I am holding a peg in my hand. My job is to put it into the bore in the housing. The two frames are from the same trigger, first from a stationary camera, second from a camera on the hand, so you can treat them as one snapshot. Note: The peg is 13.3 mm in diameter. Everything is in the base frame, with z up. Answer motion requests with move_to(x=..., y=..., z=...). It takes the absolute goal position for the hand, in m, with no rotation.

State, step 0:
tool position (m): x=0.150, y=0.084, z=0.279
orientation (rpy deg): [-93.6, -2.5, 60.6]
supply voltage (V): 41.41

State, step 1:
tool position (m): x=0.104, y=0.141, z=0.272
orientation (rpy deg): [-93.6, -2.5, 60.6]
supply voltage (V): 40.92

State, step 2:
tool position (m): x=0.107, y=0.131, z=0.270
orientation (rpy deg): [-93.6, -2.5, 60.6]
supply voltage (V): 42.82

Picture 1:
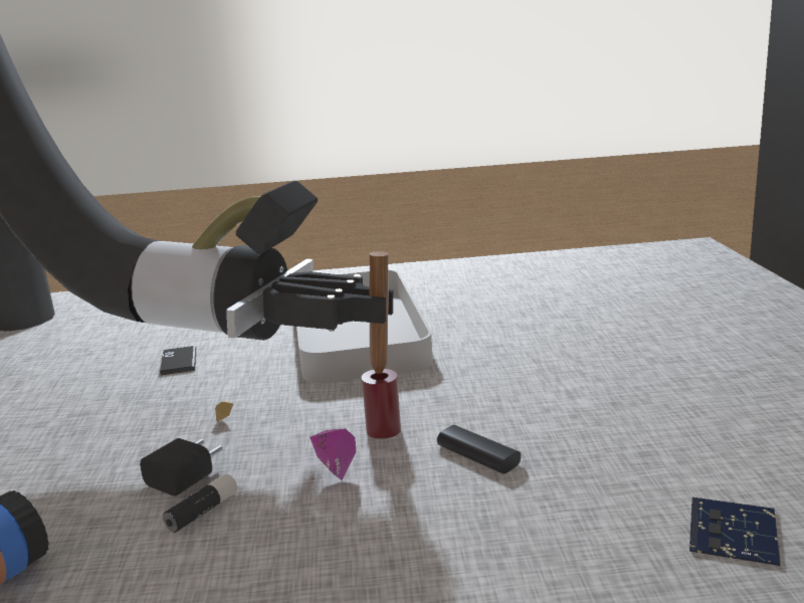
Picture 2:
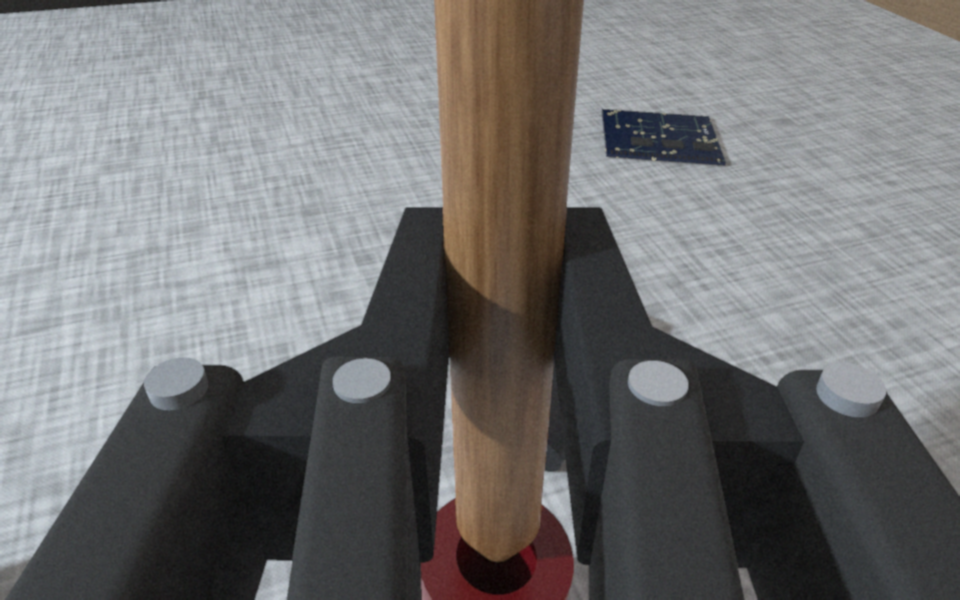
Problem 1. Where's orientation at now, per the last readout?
[-93.6, -2.5, 60.6]
